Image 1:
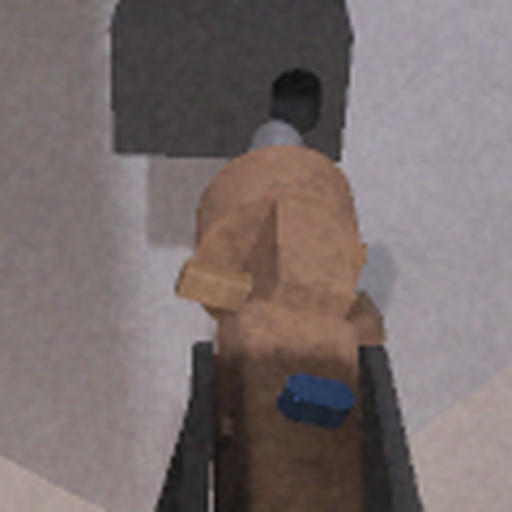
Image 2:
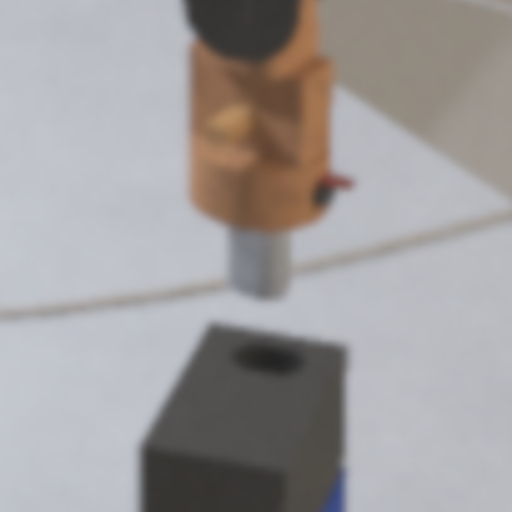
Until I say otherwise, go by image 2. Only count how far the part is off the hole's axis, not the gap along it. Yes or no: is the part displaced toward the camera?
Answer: Yes
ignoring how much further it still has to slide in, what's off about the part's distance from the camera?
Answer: it's too close
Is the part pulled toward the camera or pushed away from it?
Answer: pulled
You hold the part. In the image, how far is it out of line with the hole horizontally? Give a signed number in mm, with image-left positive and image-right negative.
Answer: +2 mm
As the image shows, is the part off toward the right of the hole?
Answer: No
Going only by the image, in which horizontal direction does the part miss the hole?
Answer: Leftward
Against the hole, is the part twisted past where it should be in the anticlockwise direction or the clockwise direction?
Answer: clockwise
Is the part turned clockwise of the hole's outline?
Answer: Yes.
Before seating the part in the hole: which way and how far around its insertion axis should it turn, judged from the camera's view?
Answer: counterclockwise 17°
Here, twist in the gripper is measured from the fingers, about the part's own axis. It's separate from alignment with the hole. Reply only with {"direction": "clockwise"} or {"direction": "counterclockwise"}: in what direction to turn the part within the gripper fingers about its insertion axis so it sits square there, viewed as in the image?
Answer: {"direction": "counterclockwise"}
